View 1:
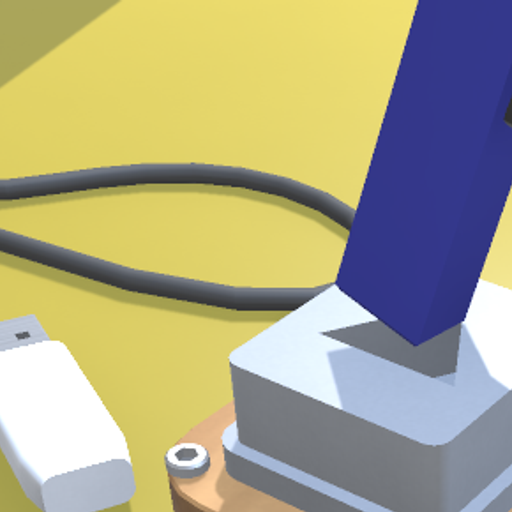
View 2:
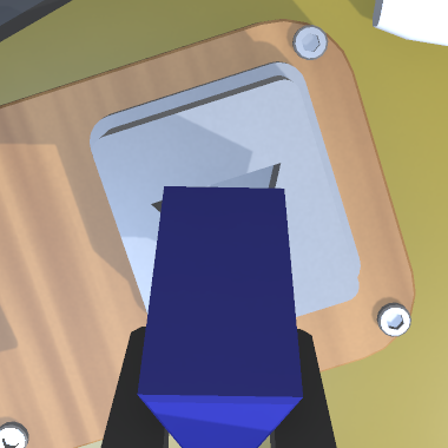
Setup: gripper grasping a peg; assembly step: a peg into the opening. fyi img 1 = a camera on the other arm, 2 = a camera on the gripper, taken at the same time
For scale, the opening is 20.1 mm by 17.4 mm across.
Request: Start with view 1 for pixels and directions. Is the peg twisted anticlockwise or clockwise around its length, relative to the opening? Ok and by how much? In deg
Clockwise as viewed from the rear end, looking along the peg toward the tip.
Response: Clockwise, 19°

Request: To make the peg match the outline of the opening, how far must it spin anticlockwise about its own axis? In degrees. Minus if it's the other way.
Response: 19

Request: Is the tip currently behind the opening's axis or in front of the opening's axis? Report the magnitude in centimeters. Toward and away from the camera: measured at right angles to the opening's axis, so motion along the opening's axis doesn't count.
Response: In front, 0.15 cm

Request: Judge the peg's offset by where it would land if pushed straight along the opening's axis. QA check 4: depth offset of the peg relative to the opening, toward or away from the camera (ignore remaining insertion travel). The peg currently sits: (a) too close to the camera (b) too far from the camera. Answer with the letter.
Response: a

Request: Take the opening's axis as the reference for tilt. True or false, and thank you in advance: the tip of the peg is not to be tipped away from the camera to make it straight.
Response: False

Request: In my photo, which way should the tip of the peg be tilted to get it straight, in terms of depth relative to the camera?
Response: Away from the camera

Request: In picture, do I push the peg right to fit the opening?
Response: Yes

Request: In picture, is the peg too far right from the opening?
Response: No

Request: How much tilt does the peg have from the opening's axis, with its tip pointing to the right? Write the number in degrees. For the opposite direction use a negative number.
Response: -18

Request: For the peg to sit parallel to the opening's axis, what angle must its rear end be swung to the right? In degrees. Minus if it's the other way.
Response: -18

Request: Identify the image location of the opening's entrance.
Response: (412, 338)

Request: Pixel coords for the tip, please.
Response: (404, 320)

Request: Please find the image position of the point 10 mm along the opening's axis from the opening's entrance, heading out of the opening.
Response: (412, 264)

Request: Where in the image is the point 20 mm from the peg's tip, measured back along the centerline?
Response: (458, 156)

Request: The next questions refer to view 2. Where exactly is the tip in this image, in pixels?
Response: (223, 214)

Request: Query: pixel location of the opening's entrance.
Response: (227, 220)

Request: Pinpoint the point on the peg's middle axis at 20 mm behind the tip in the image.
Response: (222, 303)

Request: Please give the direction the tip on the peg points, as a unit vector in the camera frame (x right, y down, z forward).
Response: [0.00, -0.51, 0.86]

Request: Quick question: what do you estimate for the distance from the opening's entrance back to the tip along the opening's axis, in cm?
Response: 0.34 cm

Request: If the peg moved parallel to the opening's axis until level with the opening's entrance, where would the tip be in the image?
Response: (223, 209)

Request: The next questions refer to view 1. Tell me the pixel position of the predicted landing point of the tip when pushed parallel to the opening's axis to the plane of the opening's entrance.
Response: (404, 344)

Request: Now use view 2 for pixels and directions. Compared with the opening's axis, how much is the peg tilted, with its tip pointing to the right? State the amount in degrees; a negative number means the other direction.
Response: 1

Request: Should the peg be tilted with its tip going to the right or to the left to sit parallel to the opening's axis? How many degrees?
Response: Left, 1°
